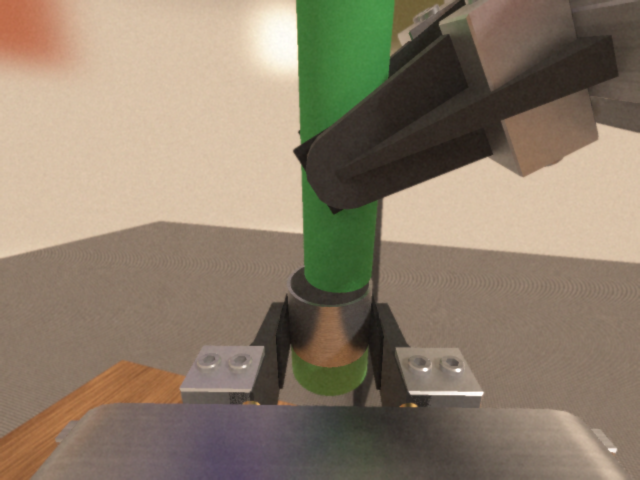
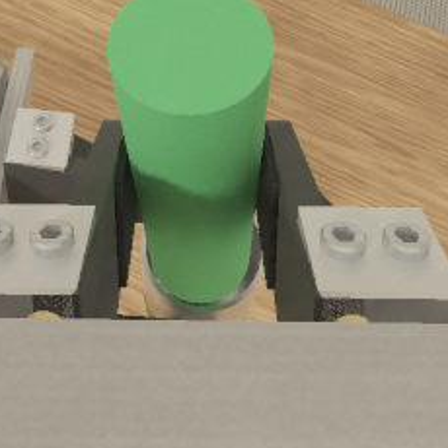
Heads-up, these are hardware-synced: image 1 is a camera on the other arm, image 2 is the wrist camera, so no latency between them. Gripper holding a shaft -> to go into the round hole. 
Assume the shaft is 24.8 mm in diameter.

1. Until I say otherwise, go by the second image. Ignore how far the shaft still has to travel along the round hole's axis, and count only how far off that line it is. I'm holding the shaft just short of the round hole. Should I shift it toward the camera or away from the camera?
I should shift it away from the camera.
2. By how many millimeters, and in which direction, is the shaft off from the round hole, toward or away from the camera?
3.1 mm toward the camera
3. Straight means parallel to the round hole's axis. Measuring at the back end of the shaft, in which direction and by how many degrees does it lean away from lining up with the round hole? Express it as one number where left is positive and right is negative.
+3°
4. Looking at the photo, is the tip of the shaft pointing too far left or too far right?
It's pointing too far right.
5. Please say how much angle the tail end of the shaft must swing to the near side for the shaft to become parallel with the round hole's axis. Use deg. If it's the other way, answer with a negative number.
-1
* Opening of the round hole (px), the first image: [329, 281]
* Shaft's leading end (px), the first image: [337, 271]
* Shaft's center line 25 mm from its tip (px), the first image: [339, 210]
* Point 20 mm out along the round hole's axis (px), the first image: [329, 233]
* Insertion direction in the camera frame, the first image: [0.01, 0.90, 0.44]
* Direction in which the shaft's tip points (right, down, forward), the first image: [0.00, 0.87, 0.49]
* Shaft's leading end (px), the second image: [199, 250]
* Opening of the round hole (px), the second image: [203, 245]
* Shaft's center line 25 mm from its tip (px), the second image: [197, 211]
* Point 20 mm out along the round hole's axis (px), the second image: [207, 214]
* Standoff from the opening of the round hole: 4.7 mm
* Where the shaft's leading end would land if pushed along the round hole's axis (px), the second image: [199, 257]
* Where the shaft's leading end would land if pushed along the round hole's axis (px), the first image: [337, 282]
